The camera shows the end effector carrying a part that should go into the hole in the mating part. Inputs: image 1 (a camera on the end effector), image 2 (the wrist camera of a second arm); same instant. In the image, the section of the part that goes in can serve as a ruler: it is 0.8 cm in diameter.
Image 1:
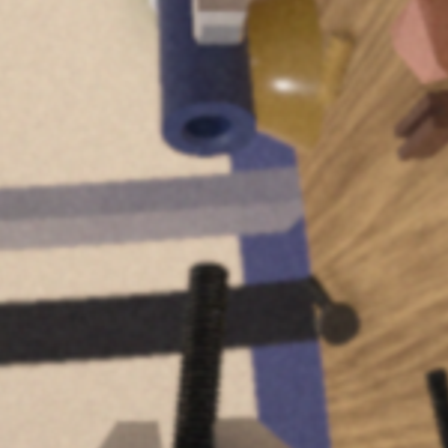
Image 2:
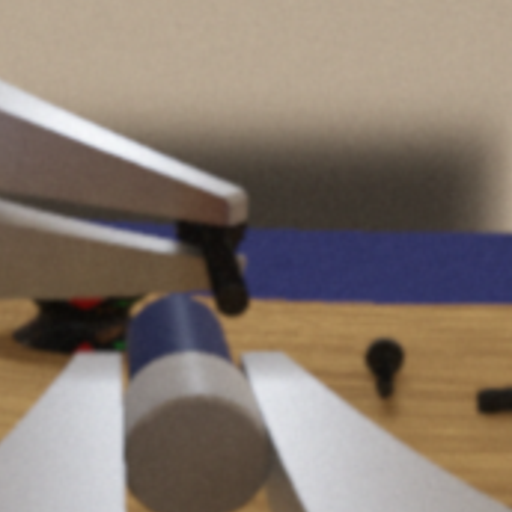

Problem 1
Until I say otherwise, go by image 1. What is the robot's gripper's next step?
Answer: Swing the part's rear end 7° to the right, pivoting on its tip. Shift the part 1.4 mm to the right and 13.4 mm toward the viewer. Then push it straight in.
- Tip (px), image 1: (209, 270)
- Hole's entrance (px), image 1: (208, 131)
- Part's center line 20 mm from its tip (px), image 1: (200, 367)
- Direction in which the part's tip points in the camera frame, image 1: [0.10, -0.73, 0.68]
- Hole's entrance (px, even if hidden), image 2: (175, 339)
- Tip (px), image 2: (232, 302)
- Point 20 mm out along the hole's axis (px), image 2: (169, 307)
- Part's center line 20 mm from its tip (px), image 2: (222, 266)
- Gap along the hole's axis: 22.7 mm
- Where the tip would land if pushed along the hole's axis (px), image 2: (246, 338)
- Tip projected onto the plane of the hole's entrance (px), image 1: (203, 169)
